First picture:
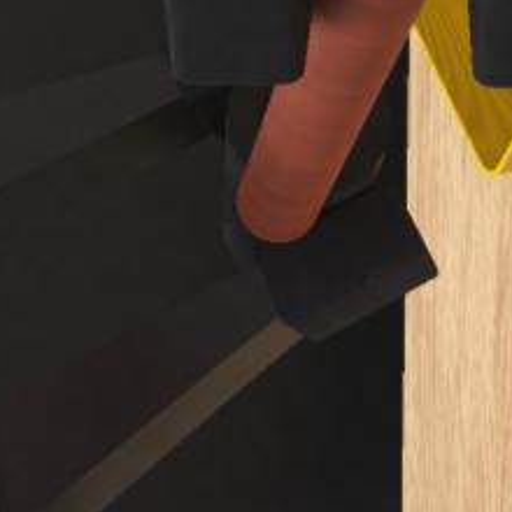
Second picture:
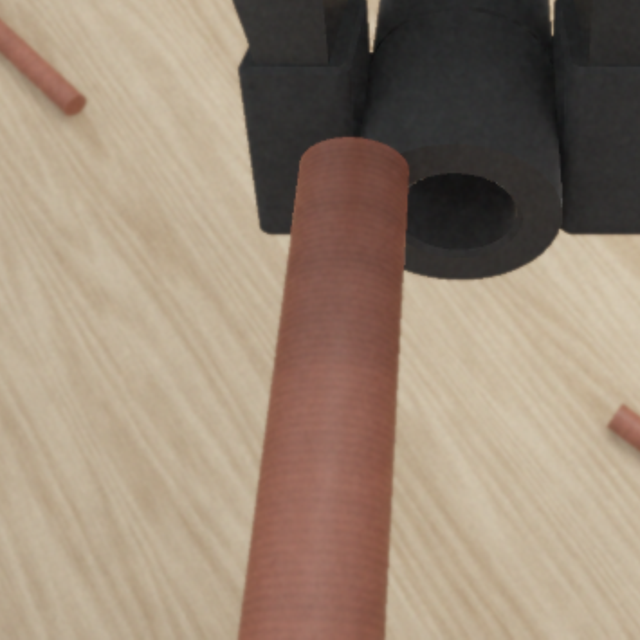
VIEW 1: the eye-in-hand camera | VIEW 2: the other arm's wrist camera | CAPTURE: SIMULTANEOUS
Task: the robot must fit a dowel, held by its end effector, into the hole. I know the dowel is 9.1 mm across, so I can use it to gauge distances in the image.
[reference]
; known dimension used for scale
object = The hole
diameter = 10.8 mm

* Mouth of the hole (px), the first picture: [309, 115]
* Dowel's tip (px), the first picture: [277, 202]
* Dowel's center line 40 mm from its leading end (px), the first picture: [354, 20]
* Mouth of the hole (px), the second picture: [456, 217]
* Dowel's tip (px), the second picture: [354, 169]
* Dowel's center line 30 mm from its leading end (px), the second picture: [320, 547]
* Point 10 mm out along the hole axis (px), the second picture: [453, 310]
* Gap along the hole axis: 1.4 mm
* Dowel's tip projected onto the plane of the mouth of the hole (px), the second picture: [356, 157]
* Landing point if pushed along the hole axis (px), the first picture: [277, 206]

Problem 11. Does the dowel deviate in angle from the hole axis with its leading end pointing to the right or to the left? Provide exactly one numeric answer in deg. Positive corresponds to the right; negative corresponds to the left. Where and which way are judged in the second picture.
-2

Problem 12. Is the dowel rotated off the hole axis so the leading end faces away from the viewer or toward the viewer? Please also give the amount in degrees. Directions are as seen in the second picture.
Toward, 8°

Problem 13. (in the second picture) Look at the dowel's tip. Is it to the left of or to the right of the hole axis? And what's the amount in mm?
Left, 9.1 mm

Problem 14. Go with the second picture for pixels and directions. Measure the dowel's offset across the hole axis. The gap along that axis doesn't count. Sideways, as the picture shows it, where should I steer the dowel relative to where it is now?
Further right

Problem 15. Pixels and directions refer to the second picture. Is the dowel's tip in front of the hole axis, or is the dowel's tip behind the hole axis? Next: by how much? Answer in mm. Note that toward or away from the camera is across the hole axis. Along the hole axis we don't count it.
In front, 6.8 mm
